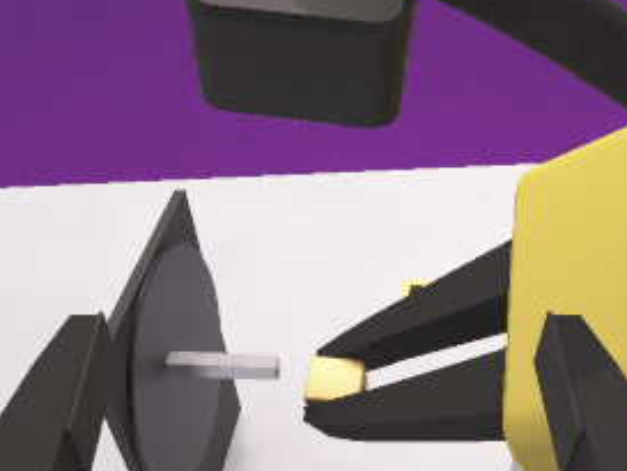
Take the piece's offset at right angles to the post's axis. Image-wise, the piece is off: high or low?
Low

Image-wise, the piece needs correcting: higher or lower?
Higher
